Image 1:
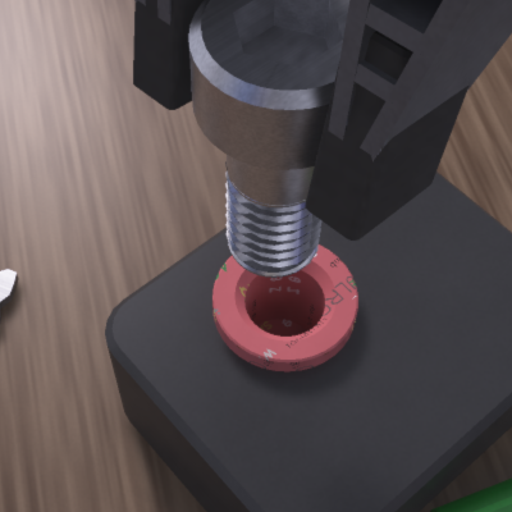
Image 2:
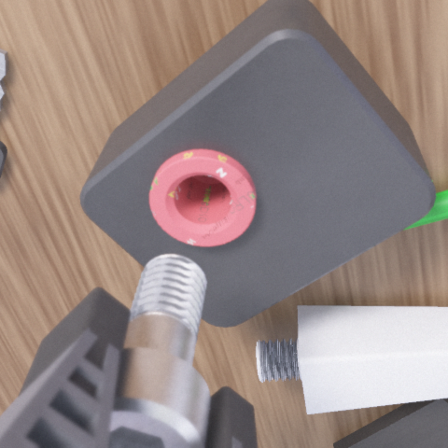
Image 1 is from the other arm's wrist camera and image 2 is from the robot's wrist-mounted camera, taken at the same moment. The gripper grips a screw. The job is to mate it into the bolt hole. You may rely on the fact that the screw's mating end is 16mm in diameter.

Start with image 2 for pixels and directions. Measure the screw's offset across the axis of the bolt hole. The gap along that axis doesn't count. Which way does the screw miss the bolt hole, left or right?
left
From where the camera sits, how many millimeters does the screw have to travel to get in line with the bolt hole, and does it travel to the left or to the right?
3 mm, to the right
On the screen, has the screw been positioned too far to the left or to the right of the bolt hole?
It has been positioned too far to the left.
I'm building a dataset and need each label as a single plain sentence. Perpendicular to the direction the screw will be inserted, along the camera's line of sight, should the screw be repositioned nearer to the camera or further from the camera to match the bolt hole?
It should be repositioned nearer to the camera.
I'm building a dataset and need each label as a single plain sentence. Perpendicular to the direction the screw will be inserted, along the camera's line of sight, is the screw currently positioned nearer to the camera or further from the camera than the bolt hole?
It is positioned further from the camera.
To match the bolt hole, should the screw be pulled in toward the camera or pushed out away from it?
Pulled in
